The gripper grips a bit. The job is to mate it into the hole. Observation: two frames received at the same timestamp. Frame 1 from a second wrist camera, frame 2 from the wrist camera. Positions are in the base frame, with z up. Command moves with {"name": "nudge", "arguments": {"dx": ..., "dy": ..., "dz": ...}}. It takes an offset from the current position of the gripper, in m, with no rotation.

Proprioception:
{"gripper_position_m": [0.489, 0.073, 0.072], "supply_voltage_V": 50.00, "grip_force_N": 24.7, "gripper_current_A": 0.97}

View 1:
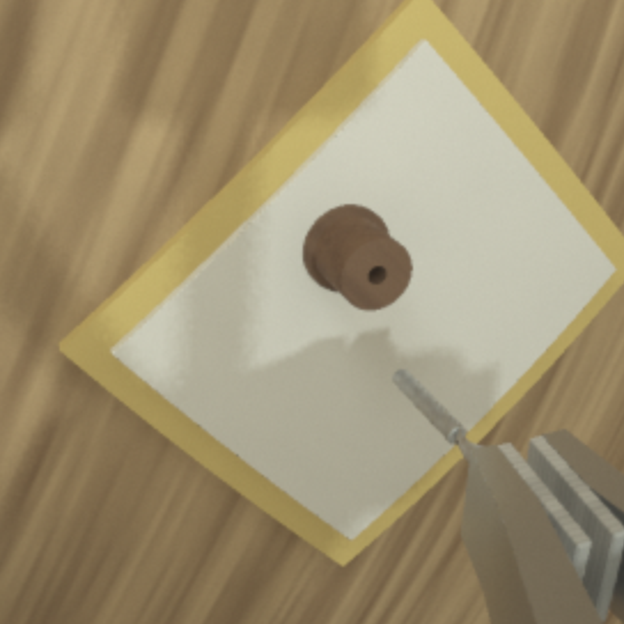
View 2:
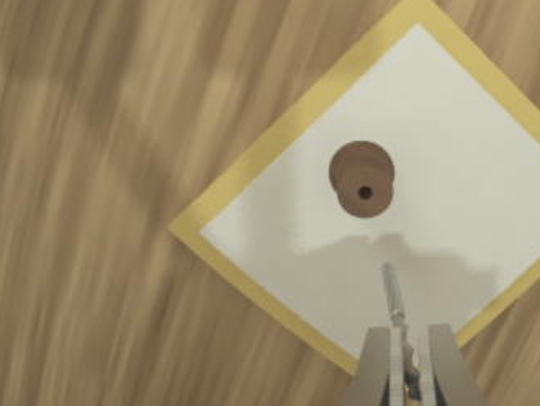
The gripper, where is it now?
[0.489, 0.073, 0.072]
